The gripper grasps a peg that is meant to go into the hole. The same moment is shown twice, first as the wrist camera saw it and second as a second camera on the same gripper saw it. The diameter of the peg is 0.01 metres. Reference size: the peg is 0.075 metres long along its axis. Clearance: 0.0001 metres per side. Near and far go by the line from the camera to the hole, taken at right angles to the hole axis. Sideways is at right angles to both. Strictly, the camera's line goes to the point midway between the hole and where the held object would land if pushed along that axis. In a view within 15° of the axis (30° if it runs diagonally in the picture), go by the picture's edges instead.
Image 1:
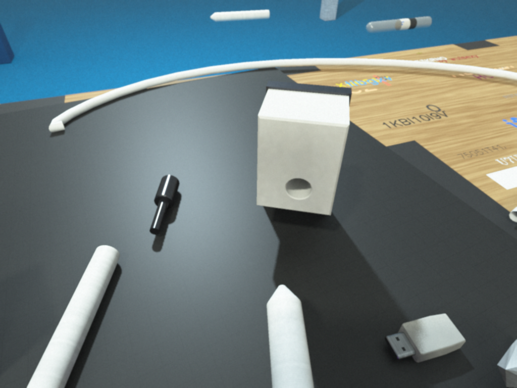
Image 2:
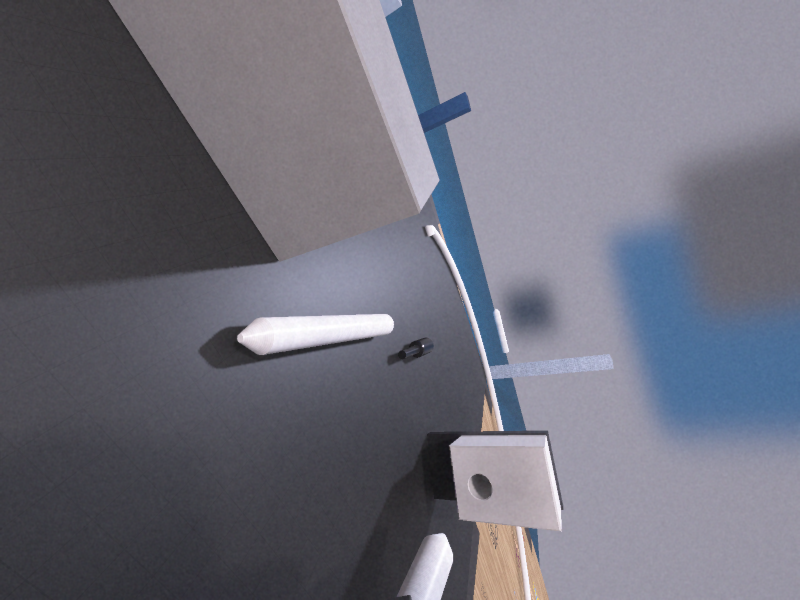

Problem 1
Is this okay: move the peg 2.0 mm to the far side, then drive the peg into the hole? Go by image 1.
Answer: Not yet. That move goes the wrong way. Swing the peg's tail end 13° left, pivoting on its tip. Shift the peg 2.0 mm to the near side. Then slide it straight in.
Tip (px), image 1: (281, 287)
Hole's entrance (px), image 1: (298, 189)
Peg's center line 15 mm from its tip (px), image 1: (287, 335)
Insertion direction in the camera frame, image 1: [0.19, -0.63, 0.75]
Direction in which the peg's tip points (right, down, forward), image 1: [-0.03, -0.66, 0.75]
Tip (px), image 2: (443, 536)
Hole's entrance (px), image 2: (479, 486)
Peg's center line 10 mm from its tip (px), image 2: (432, 563)
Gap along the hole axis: 44.8 mm
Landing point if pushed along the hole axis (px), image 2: (475, 485)
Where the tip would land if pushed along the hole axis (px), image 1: (297, 192)

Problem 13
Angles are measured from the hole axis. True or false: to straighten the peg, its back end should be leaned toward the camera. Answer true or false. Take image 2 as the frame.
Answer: true

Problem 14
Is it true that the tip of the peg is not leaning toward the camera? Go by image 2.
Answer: No

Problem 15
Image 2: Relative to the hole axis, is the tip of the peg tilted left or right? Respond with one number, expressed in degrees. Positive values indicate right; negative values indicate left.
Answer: -8
